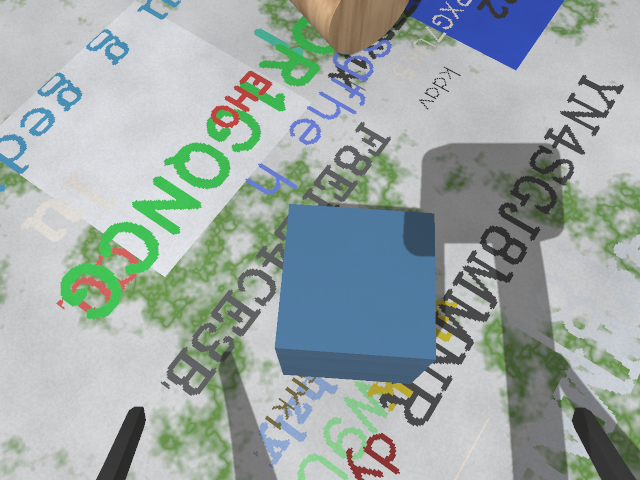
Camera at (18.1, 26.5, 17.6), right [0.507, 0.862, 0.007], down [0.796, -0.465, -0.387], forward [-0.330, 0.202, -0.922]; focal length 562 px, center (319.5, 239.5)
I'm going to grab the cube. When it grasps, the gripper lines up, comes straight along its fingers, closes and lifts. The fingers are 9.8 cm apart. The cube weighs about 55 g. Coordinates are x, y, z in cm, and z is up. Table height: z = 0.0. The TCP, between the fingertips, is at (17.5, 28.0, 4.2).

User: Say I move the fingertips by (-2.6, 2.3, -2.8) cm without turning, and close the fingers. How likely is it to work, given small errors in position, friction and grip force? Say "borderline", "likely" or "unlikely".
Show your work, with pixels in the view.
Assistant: Open fingertips: (206, 302) and (535, 303)
Their height above the table: 1.5 cm
Way in: clear.
The fingers overlap it by 3.0 cm from their tips.
Width at the pads: 3.8 cm
Once gripped, the pads press on it head-on.
Weight: about 55 g
Center of mass: (353, 299)
The pads can hold that.
Answer: likely
